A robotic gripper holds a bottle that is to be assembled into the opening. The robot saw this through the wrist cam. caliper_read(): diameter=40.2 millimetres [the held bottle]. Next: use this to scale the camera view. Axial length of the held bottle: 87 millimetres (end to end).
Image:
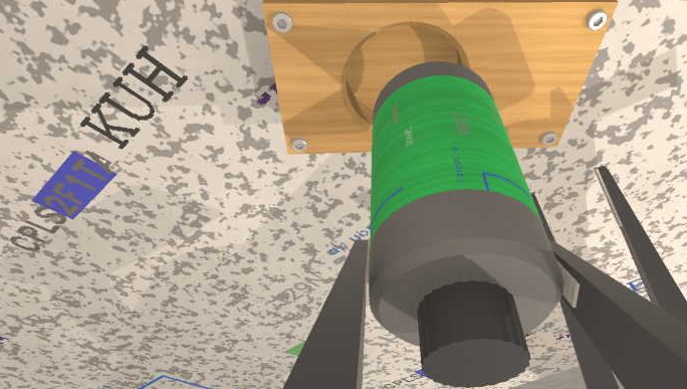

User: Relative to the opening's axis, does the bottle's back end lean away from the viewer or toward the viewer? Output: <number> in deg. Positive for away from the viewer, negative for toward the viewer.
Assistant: -4

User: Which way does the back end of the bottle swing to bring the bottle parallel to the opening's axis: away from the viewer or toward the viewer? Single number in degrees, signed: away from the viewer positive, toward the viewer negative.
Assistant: +4

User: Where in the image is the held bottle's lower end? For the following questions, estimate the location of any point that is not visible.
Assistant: (432, 115)

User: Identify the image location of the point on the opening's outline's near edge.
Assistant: (390, 30)

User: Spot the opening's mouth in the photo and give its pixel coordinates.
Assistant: (405, 86)

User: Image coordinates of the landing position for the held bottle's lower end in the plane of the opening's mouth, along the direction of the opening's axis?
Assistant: (423, 85)

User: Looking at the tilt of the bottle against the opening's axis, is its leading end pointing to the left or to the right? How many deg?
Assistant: 3 deg right

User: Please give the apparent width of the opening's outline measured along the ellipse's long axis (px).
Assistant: 120

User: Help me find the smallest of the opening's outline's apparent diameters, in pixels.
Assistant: 105
